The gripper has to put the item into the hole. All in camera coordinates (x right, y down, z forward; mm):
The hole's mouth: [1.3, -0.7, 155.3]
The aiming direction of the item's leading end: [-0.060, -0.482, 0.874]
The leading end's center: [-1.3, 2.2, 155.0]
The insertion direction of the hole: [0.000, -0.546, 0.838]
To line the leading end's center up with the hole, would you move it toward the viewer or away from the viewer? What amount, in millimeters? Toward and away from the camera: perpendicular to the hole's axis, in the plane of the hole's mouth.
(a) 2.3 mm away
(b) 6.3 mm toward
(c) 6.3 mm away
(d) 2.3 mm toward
d

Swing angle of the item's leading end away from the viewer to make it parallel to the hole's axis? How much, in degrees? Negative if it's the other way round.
-4

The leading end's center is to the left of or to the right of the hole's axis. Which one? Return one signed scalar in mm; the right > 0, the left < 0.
-2.6

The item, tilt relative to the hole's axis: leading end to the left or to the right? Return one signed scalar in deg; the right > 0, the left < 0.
-3
